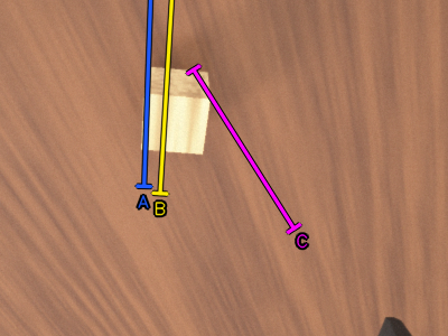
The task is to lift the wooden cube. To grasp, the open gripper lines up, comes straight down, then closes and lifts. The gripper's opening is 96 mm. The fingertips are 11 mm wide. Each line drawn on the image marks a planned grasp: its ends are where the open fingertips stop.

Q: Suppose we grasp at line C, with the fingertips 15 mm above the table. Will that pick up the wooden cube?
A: No.
